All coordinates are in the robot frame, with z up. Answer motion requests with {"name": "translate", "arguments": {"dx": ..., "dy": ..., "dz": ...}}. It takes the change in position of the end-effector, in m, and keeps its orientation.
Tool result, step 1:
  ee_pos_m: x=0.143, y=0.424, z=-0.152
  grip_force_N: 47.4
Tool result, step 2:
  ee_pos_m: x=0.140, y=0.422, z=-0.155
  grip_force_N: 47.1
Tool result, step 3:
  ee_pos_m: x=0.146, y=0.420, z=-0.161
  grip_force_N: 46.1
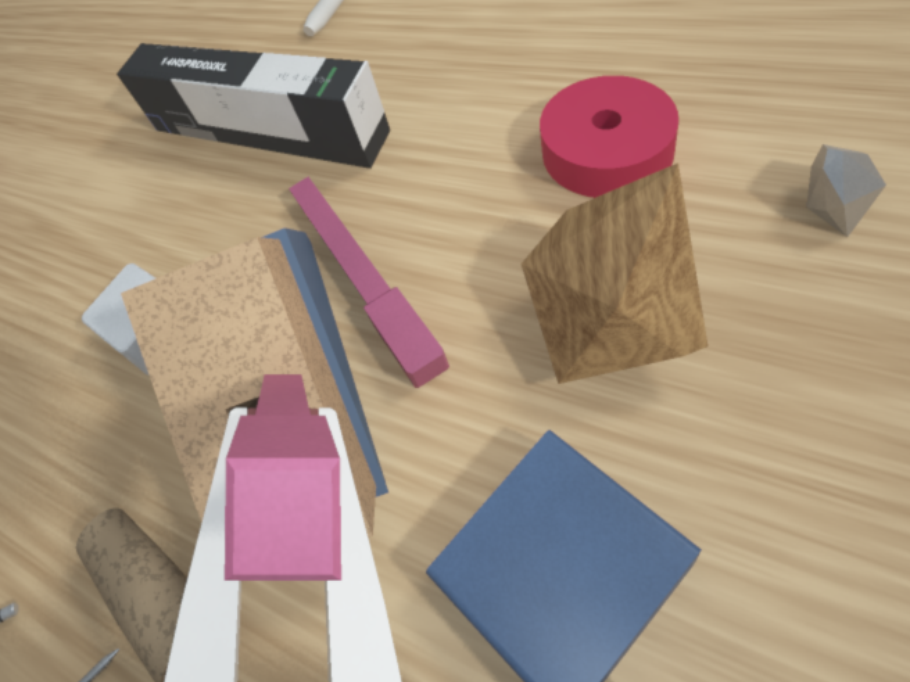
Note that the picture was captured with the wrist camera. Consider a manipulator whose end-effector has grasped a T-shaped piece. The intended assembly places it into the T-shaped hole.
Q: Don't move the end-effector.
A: {"name": "translate", "arguments": {"dx": 0.000, "dy": 0.000, "dz": 0.000}}
